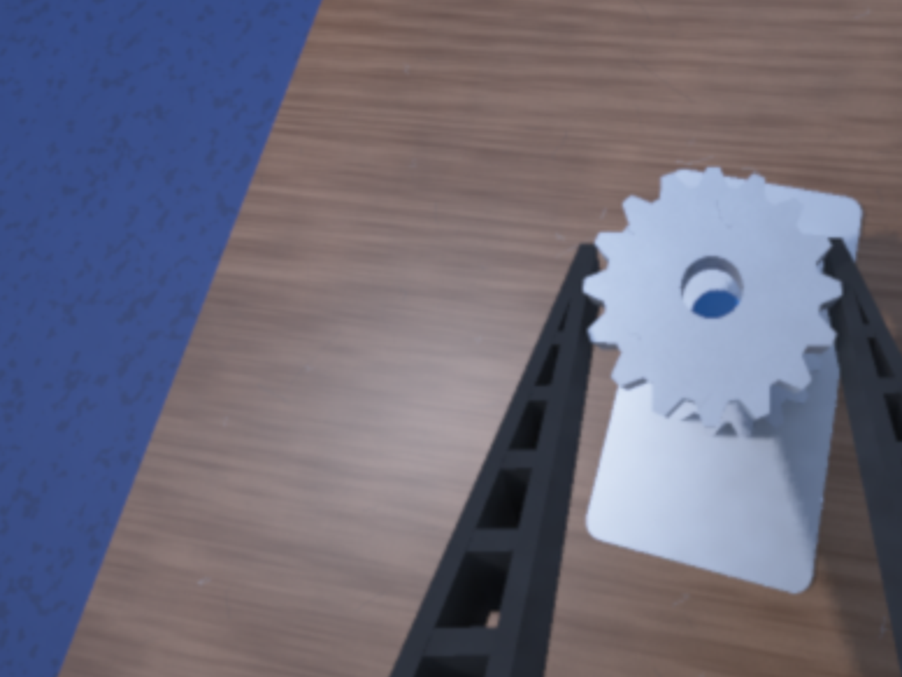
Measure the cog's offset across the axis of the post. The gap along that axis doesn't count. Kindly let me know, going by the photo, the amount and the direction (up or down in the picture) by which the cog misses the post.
Up, 3.4 mm

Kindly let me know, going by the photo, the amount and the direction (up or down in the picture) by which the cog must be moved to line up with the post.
Down, 3.4 mm

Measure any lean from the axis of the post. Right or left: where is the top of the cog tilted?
right
